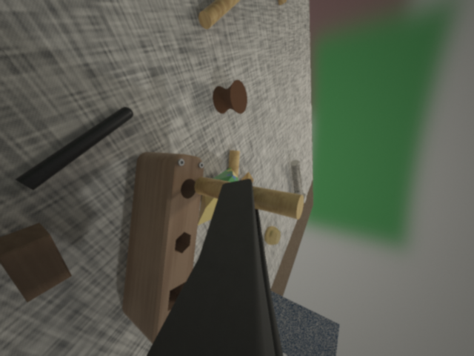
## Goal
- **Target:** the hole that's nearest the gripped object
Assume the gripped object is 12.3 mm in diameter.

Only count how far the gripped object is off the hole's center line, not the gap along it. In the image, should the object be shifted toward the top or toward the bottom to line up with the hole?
Toward the bottom
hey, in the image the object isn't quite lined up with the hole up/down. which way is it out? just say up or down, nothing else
up
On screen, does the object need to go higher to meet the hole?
No
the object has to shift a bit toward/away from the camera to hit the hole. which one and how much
toward, 10.1 mm
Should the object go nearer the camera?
Yes
